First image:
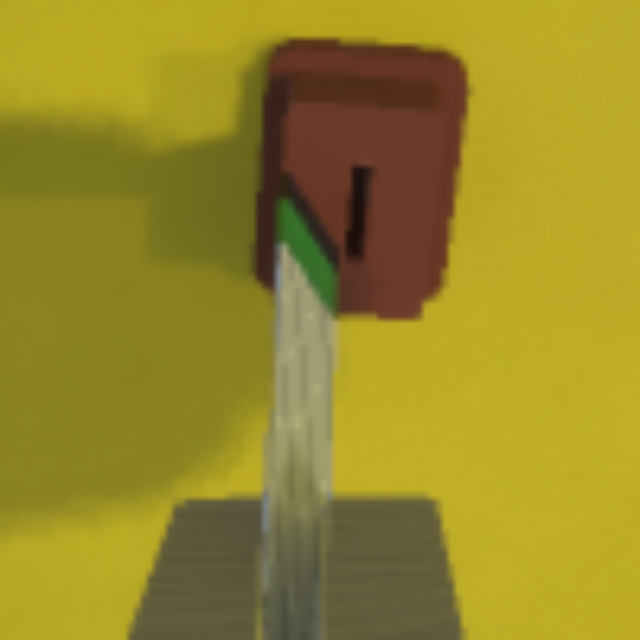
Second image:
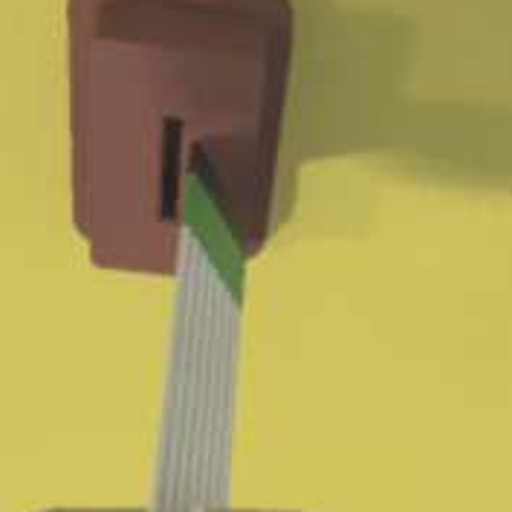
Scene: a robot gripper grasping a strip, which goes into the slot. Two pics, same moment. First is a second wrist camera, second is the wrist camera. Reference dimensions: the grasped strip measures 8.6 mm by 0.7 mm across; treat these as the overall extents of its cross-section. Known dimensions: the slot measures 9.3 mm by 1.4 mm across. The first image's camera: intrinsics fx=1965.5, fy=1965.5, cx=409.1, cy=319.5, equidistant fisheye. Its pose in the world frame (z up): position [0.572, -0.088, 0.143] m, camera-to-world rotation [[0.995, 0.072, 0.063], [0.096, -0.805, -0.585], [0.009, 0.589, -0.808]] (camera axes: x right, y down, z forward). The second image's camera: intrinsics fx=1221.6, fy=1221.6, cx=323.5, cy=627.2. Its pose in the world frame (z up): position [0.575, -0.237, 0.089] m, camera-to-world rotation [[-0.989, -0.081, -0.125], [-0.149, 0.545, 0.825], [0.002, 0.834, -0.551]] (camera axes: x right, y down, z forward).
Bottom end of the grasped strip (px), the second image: [220, 186]
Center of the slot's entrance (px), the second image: [171, 172]
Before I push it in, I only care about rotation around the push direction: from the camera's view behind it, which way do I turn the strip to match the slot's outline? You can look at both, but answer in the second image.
Clockwise
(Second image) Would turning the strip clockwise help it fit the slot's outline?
Yes.
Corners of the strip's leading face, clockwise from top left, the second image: [190, 143], [198, 140], [248, 227], [241, 229]
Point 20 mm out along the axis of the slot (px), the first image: [353, 362]
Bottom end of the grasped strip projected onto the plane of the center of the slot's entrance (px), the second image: [220, 182]
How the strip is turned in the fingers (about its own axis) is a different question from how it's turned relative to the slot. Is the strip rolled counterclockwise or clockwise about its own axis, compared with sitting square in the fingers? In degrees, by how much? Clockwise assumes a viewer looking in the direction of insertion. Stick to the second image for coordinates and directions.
Counterclockwise, 25°
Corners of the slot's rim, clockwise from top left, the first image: [353, 166], [370, 167], [360, 261], [344, 260]
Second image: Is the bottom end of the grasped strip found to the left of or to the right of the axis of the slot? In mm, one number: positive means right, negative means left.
4
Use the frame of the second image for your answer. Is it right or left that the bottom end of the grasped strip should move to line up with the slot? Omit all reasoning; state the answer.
Left
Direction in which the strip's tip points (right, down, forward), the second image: [0.01, -0.82, 0.57]
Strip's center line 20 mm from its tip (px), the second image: [204, 365]
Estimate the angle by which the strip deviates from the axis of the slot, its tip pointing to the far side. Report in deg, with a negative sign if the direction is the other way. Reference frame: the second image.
1
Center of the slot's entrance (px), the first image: [356, 214]
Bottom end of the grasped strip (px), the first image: [309, 211]
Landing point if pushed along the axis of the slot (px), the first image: [310, 208]
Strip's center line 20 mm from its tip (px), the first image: [304, 363]
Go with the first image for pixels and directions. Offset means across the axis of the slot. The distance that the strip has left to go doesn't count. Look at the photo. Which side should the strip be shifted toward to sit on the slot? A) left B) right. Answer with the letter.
B
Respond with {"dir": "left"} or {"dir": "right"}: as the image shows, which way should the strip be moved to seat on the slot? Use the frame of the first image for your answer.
{"dir": "right"}
